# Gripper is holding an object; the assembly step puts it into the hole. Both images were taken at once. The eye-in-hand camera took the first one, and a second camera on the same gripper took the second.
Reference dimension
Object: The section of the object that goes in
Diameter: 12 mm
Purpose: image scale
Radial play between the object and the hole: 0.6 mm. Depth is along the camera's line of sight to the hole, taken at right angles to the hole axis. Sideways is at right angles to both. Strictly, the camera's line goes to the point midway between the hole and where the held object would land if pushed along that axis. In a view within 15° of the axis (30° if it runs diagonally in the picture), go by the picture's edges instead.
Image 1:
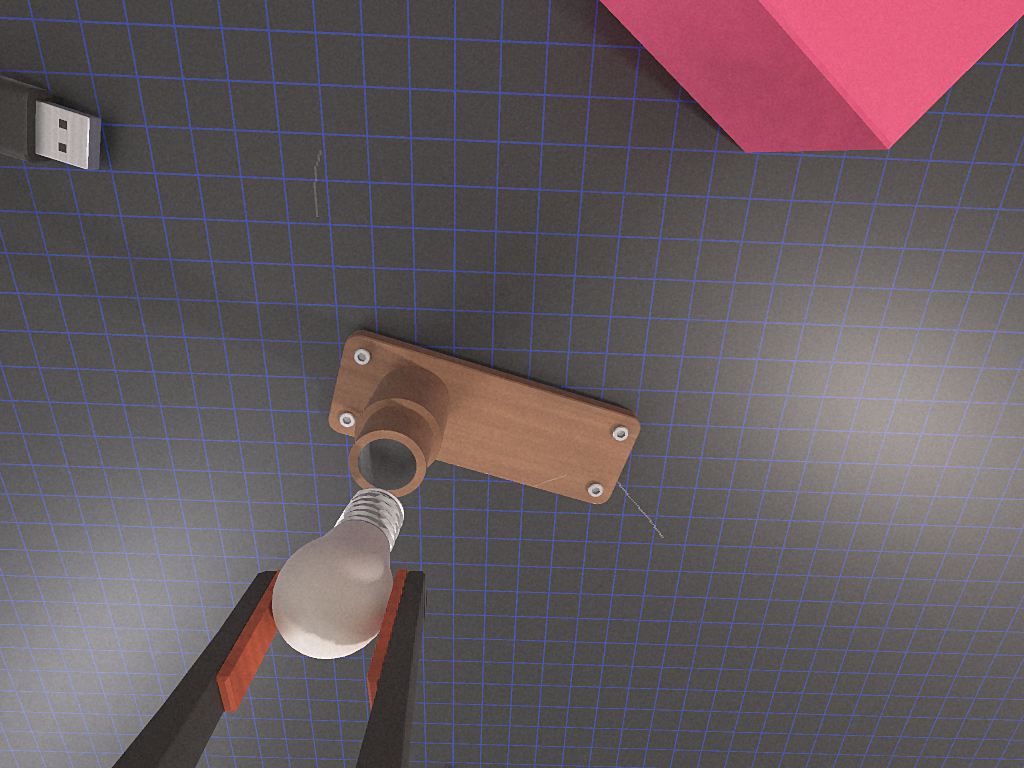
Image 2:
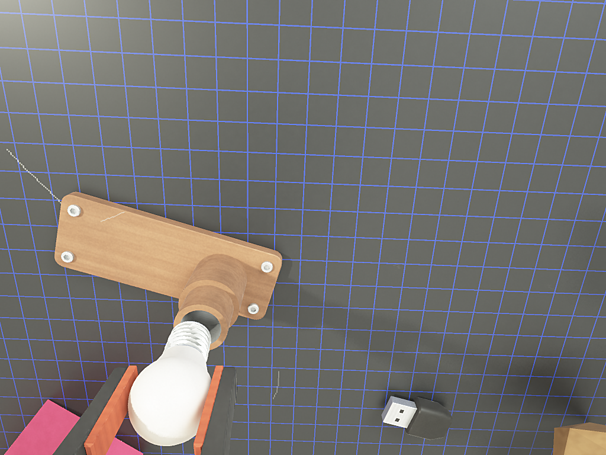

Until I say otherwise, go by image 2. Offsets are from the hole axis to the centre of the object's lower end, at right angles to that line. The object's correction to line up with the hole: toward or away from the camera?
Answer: Away
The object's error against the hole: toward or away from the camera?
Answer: Toward
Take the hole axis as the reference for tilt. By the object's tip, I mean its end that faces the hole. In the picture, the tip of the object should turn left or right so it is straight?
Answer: right
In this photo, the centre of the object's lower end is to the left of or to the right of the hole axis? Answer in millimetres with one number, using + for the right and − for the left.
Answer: -2
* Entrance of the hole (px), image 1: (387, 464)
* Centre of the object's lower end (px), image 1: (377, 510)
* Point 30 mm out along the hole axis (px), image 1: (352, 551)
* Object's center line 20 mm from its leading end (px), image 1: (344, 575)
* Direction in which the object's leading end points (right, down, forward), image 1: [0.07, -0.37, 0.93]
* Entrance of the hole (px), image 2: (200, 328)
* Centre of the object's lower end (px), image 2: (190, 337)
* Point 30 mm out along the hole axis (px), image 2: (173, 395)
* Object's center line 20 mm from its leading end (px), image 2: (176, 385)
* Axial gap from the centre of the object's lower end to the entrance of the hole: 11 mm
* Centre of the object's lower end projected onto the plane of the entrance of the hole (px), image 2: (199, 316)
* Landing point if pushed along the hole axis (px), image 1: (388, 481)
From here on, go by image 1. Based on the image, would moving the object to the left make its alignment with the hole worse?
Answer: No
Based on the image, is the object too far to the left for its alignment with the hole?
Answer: No
